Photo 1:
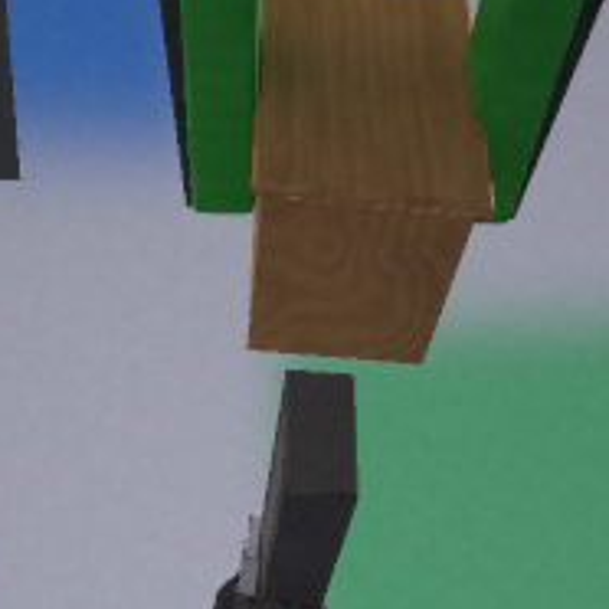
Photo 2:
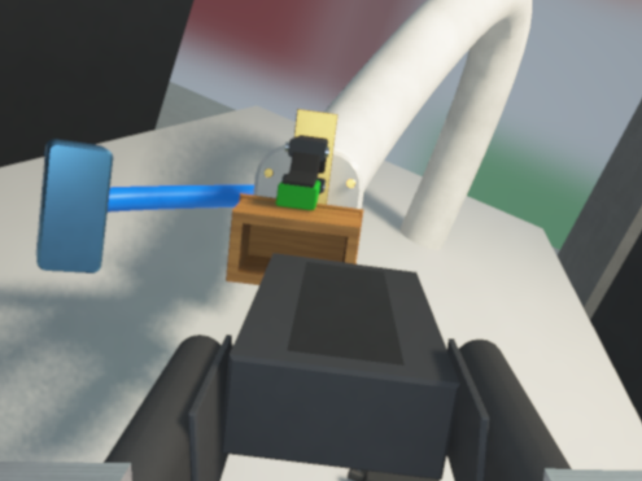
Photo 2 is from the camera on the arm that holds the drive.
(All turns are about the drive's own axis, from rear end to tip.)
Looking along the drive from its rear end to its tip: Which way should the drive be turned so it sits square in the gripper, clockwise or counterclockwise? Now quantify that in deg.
counterclockwise, 7°
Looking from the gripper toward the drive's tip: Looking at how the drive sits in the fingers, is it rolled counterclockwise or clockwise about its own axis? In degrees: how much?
clockwise, 7°
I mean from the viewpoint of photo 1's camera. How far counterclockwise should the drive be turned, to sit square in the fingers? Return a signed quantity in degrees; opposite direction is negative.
-7
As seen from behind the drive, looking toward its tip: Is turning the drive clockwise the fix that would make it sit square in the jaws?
no
